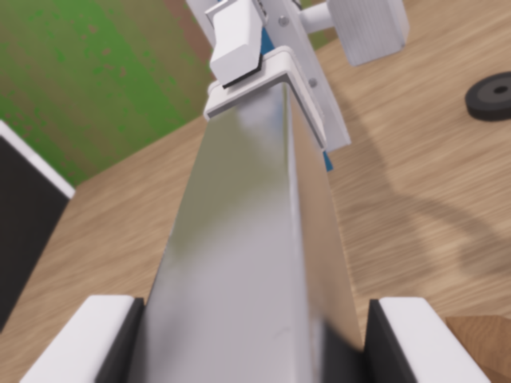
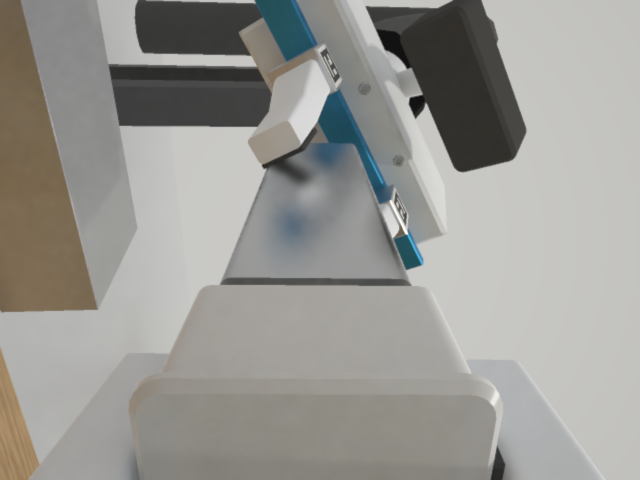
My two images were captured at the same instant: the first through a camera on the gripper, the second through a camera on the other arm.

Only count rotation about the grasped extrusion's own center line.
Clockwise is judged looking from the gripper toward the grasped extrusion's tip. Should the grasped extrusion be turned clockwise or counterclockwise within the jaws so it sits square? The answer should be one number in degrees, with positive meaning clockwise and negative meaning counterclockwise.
29
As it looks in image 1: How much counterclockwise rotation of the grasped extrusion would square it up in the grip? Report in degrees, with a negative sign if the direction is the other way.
-29
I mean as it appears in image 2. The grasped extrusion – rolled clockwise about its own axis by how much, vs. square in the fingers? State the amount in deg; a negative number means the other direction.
29
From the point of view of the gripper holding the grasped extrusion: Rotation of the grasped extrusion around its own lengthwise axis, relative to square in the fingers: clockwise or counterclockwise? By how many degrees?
counterclockwise, 29°
